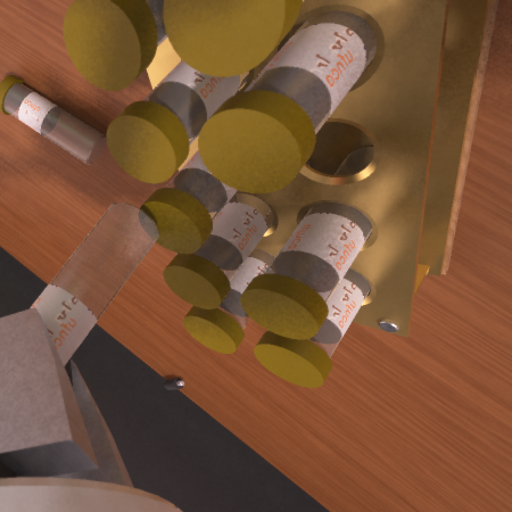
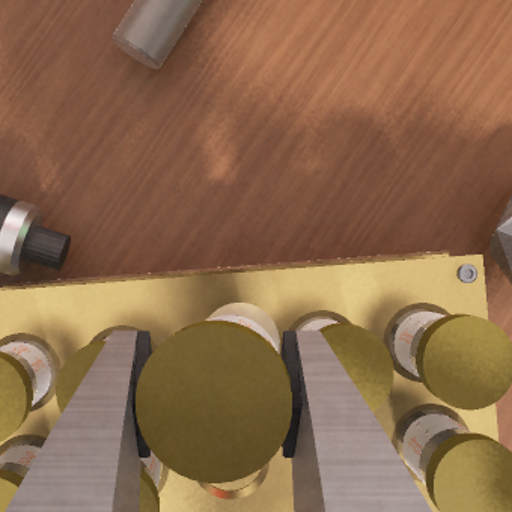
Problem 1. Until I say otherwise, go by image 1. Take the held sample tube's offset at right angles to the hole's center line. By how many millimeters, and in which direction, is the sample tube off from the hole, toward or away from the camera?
21.8 mm away from the camera
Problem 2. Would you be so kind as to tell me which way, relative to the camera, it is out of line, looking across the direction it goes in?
Away from the camera
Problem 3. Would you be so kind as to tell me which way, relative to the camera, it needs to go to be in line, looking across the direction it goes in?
Toward the camera
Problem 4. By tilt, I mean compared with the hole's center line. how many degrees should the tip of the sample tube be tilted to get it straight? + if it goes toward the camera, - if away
-4.4°
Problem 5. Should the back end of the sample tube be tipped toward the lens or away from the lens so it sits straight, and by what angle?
Toward the lens, 4.4°
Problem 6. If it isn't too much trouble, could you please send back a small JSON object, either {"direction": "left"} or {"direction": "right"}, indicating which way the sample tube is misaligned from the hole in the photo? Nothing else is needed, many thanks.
{"direction": "left"}
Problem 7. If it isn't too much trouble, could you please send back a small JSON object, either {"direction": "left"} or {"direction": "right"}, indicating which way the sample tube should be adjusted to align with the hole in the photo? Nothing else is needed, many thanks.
{"direction": "right"}
